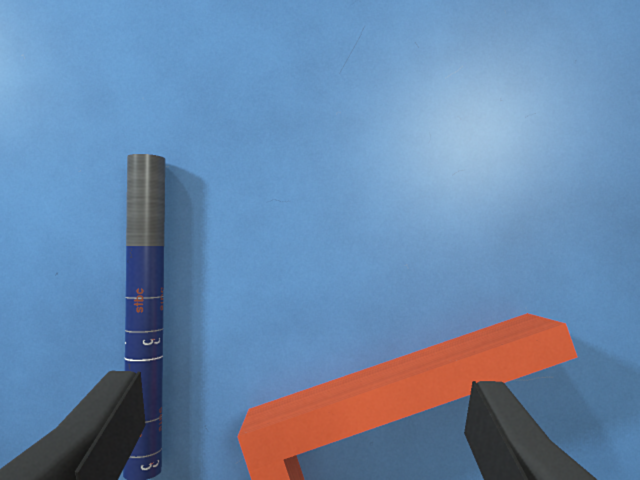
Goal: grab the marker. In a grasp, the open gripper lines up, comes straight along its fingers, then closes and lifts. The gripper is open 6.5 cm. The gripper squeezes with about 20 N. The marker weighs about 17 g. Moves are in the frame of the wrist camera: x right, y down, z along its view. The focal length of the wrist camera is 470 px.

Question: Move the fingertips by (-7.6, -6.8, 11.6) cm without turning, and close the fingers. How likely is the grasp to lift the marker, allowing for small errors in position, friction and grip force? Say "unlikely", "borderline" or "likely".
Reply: likely

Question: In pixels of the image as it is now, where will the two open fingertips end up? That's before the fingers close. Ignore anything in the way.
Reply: (70, 157) and (216, 162)

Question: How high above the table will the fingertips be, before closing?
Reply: 1.0 cm

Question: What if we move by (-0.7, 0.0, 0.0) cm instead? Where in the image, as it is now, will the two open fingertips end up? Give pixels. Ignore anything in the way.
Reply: (110, 398) and (435, 407)

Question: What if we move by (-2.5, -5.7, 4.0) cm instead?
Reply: (108, 149) and (336, 157)

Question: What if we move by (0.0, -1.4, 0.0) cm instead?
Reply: (143, 328) and (467, 338)
